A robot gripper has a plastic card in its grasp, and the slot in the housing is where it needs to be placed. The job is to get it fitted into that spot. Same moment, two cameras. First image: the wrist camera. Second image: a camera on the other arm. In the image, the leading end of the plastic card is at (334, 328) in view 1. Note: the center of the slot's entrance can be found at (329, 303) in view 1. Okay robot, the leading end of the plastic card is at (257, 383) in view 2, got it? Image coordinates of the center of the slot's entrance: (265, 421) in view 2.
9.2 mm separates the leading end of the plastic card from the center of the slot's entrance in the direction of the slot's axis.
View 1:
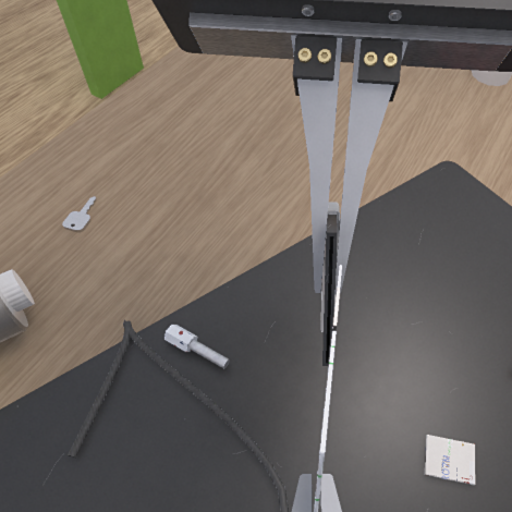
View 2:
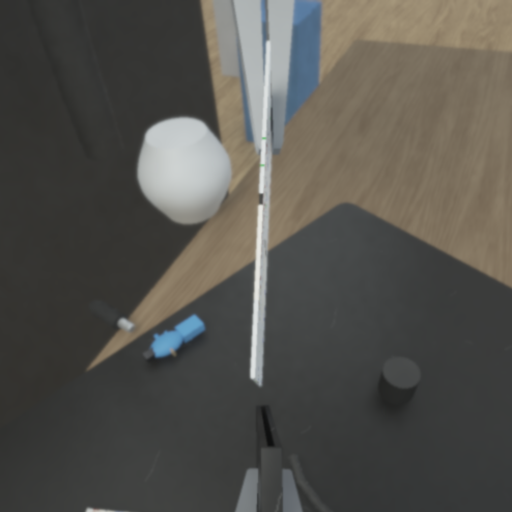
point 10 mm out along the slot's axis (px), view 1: (329, 313)
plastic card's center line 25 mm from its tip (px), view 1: (330, 368)
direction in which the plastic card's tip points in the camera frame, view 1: [0.11, -0.49, 0.86]
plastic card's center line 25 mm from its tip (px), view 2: (261, 296)
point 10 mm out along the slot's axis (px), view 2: (265, 382)
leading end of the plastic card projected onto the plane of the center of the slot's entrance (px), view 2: (257, 417)
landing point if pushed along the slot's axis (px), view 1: (333, 318)

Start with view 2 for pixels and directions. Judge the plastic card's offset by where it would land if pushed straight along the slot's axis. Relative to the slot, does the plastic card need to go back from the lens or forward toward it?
Forward toward the lens, 7 mm.

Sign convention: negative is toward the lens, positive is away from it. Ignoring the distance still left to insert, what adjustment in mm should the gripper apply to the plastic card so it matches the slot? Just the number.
-7

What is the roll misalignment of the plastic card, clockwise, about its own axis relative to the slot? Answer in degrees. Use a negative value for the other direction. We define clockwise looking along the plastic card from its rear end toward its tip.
3.4

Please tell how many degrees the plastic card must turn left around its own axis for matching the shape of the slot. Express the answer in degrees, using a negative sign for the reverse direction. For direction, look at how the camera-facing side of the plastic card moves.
-3.4

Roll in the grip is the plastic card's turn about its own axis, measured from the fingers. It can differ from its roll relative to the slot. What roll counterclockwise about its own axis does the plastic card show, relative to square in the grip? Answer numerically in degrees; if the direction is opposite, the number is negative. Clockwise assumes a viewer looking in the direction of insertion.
-4.7

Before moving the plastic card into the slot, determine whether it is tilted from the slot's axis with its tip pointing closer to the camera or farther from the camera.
closer

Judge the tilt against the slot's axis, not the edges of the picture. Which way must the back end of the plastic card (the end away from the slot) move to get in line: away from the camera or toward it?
Toward it

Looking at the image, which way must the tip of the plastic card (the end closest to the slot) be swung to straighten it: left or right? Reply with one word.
right

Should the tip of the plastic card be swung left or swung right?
It should be swung right.

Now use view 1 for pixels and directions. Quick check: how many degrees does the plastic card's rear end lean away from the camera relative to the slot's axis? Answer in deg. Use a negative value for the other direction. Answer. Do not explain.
7.4

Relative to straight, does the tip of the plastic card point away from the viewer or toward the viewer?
toward
